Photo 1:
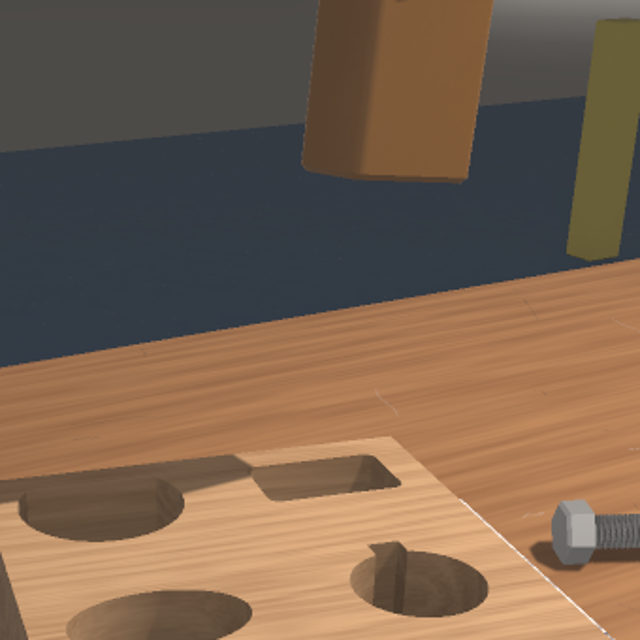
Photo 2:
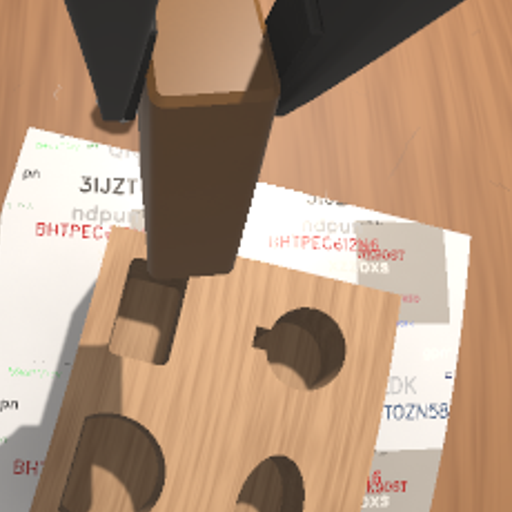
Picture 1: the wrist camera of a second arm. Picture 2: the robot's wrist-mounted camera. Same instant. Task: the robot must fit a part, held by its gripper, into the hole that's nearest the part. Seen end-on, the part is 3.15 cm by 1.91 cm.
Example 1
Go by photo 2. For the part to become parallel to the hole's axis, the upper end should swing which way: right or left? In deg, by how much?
3° right
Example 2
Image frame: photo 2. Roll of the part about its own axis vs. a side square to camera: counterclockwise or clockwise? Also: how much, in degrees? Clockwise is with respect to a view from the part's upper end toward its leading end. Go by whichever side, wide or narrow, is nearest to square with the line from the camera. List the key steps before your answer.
Across its leading end, its midline runs from (149, 217) to (221, 212)
Square to the camera, that would run from (149, 211) to (221, 218)
So it's rolled about 11° counterclockwise
Answer: 11° counterclockwise
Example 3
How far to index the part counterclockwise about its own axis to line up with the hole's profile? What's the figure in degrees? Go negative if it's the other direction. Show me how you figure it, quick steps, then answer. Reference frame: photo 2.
Across its leading end, its midline runs from (149, 217) to (221, 212)
Matched to the hole, that would run from (150, 207) to (220, 222)
So it's rolled about 18° counterclockwise
Answer: -18
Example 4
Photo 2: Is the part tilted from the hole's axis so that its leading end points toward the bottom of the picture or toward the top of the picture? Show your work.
Leading end at (185, 214)
50 mm back along its center line: (197, 83)
If it were straight, that would be at (218, 117)
The difference has a component of 36.0 px toward the top of the picture
At about 5.33 px/mm, that's 36.0 / 5.33 = 6.8 mm
Its upper end leans asin(6.8 / 50) = 8° that way, so its leading end points toward the bottom of the picture
Answer: down
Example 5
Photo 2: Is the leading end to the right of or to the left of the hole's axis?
right
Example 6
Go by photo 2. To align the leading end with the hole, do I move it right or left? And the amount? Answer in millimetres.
3.9 mm left
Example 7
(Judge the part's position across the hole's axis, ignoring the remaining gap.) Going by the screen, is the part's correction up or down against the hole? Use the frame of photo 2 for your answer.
The correction is down on the screen.
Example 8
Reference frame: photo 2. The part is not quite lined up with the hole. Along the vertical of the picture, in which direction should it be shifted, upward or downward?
Downward
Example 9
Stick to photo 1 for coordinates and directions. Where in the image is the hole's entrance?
(323, 477)
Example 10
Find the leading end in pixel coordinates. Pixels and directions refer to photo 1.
(384, 177)
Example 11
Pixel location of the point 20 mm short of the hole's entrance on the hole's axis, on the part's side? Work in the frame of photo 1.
(327, 395)
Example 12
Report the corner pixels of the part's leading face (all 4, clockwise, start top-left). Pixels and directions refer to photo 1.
(303, 170), (408, 174), (463, 183), (356, 179)
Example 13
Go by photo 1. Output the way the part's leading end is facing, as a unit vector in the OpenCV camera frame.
[-0.08, 0.94, 0.34]
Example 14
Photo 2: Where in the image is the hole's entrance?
(149, 310)
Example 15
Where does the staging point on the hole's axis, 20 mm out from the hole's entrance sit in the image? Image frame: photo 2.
(154, 297)
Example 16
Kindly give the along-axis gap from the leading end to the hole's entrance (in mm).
67.3
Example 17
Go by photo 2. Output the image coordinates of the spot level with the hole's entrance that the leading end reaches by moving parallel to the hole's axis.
(160, 282)
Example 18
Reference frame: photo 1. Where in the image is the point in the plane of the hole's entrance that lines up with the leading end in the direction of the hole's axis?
(364, 474)
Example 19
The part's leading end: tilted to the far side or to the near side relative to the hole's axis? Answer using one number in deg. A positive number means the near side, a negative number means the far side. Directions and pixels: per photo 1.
8
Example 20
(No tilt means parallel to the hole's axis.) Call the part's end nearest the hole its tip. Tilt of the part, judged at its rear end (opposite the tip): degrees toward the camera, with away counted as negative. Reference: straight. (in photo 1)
-8°
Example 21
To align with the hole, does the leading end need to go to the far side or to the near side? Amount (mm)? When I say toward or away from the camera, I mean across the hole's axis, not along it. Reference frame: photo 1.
2.6 mm to the near side
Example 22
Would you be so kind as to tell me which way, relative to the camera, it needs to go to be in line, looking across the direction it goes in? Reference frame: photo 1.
Toward the camera
